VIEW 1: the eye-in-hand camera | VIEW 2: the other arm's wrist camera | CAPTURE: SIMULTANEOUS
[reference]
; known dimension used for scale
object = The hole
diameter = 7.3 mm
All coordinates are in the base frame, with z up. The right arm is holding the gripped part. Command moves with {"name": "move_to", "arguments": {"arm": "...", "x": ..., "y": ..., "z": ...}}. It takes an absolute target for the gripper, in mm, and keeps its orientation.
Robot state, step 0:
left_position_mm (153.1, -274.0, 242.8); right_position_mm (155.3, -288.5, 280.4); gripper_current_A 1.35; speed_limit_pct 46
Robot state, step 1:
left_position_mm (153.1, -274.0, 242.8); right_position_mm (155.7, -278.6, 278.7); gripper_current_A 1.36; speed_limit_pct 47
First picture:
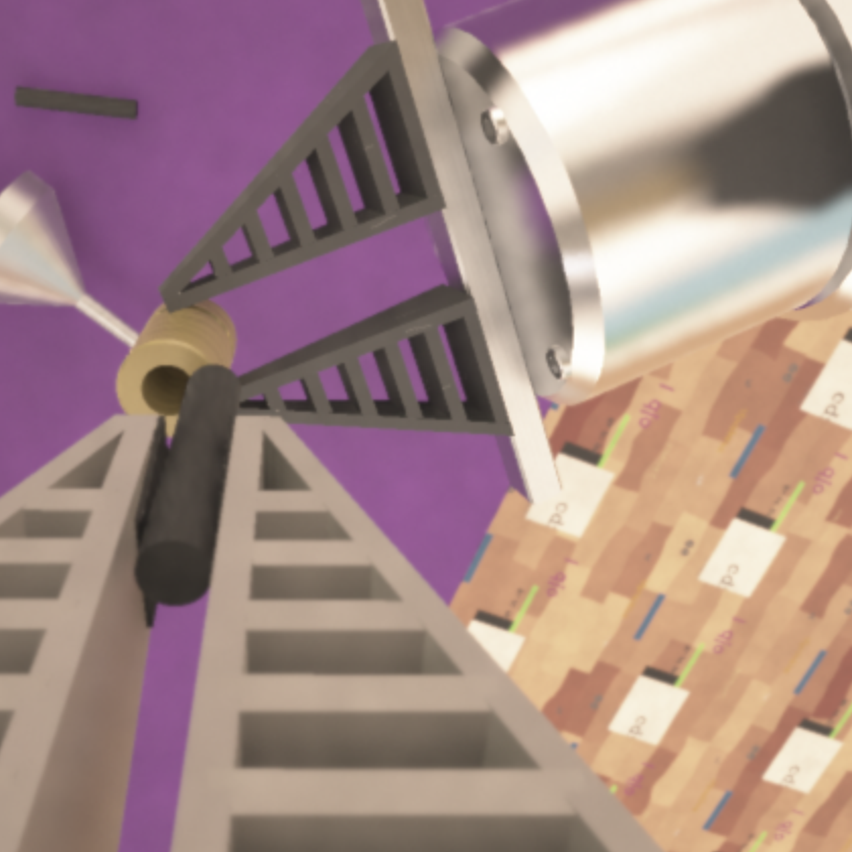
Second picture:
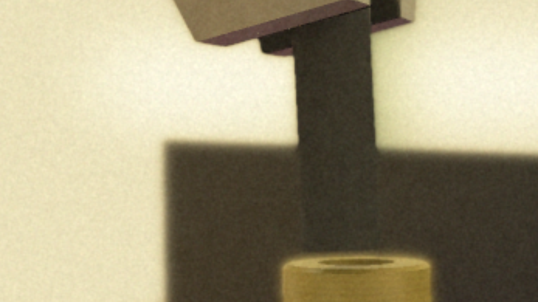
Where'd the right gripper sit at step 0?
(155.3, -288.5, 280.4)

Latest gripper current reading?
1.36 A
